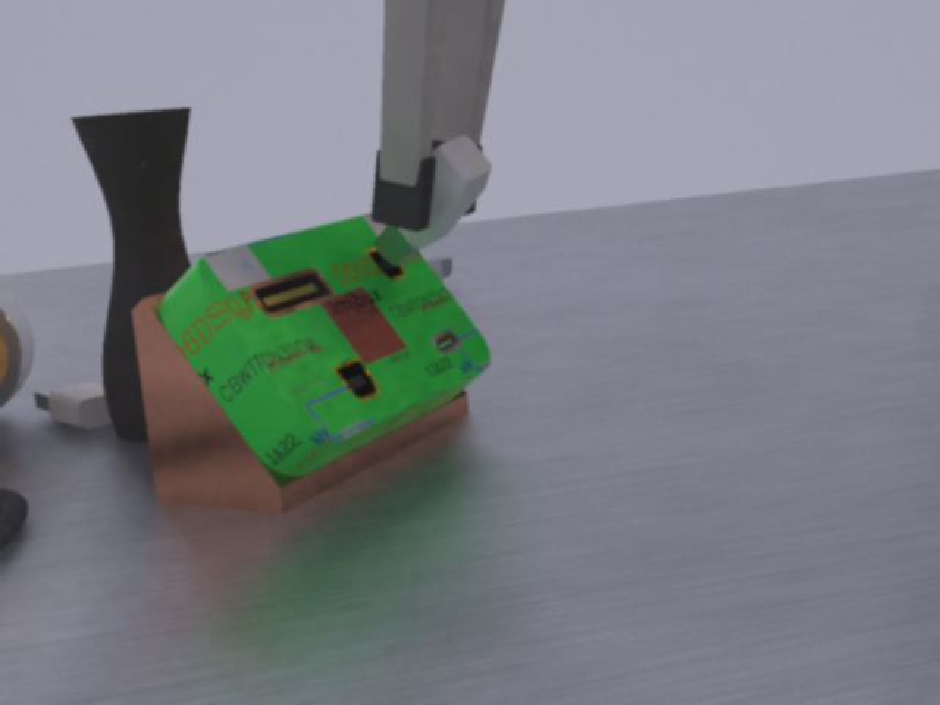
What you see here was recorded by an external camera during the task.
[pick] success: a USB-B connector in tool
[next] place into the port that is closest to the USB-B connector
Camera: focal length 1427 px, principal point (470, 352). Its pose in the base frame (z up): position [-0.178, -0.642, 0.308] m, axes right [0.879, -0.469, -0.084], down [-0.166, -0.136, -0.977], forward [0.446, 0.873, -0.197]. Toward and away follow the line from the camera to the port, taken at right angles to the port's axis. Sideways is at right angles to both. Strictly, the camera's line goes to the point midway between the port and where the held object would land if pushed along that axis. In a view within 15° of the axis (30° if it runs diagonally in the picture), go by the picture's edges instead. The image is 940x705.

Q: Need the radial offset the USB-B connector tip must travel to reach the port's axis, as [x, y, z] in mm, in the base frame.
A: [0.4, -0.5, -0.8]
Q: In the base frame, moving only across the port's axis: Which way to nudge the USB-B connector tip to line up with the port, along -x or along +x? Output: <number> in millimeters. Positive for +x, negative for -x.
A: 0.4
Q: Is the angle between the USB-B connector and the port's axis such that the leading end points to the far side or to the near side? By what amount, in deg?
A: 18° to the far side
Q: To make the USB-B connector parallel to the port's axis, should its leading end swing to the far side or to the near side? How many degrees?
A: 18° to the near side
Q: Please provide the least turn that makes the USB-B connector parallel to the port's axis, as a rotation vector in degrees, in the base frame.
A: [-5, 10, 15]
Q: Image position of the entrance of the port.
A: (387, 263)
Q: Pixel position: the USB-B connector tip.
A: (393, 250)
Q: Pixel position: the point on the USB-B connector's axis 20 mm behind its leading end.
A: (432, 201)
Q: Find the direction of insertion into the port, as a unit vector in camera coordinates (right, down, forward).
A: [-0.65, 0.57, 0.50]
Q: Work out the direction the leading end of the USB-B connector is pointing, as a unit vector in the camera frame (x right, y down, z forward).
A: [-0.46, 0.49, 0.74]
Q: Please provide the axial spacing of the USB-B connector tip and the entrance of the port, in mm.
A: 3.4
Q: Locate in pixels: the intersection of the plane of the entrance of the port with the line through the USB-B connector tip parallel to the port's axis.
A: (384, 259)
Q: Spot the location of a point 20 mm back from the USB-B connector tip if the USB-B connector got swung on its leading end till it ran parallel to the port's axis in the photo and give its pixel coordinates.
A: (450, 195)
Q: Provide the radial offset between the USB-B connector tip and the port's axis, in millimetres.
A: 1.0
